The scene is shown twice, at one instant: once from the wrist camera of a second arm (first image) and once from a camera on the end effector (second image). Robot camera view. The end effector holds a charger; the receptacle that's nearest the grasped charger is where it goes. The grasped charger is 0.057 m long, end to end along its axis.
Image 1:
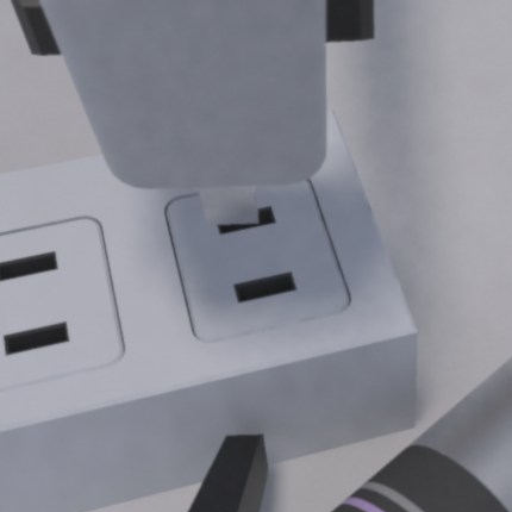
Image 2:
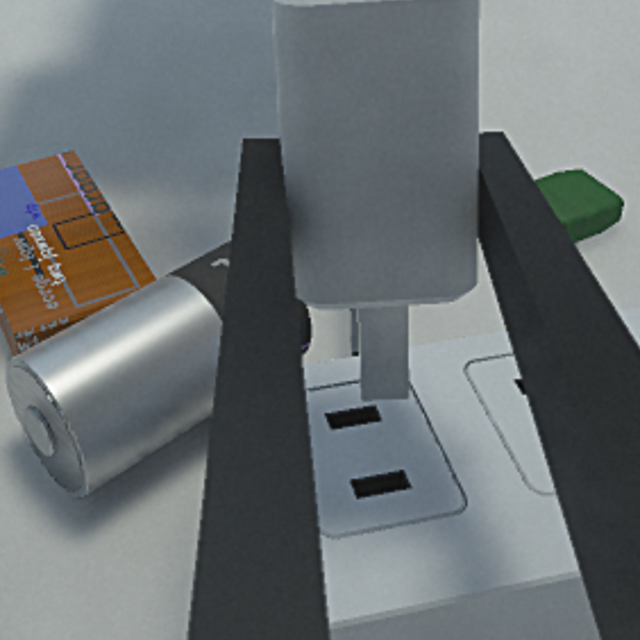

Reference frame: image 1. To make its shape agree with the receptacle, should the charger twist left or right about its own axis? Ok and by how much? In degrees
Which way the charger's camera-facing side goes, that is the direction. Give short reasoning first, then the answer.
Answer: Across its tip, its midline runs from x=206, y=176 to x=256, y=174
Matched to the receptacle, that would run from x=206, y=180 to x=255, y=170
So it's rolled about 11° left
=> Right, 11 deg
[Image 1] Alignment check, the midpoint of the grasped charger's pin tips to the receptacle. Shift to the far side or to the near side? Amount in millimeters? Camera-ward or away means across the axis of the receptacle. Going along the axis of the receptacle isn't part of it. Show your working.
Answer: Image 1: tip at x=231, y=175, receptacle at x=255, y=253
Image 2: tip at x=378, y=373, receptacle at x=366, y=449
Let g be the gap along the axis, d the offset away from image 1's camera, and s the offset to the right in image 1
s ≈ -1.1 mm
In image 1 it looks 10.0 mm out along the axis: 0.66 g + 0.75 d = 10.0
In image 2 it looks 10.4 mm out along the axis: 0.66 g - 0.72 d - 0.22 s = 10.4
Solving: g = 15.3 mm, d = -0.1 mm
=> Far side, 0.1 mm
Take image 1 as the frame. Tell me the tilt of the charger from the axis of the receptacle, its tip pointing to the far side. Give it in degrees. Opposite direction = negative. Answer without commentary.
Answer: 14
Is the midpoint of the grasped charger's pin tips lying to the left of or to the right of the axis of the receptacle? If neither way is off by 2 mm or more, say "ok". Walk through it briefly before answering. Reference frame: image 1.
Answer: Tip at x=231, y=175, receptacle at x=255, y=253
Gap along the axis ≈ 15.3 mm
Pushed straight in, it lands at x=247, y=254
Its miss has a component of 7.7 px left
Scale that way ≈ 7.19 px/mm
Offset = 7.7 / 7.19 = 1.1 mm
=> ok
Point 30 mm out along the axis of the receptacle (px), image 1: x=221, y=79
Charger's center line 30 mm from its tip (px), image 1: x=200, y=9
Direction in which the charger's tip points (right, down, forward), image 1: [-0.09, 0.29, 0.95]
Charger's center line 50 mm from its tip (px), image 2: x=368, y=20
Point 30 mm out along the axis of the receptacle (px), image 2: x=376, y=293
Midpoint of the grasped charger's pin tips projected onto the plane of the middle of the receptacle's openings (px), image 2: x=373, y=448
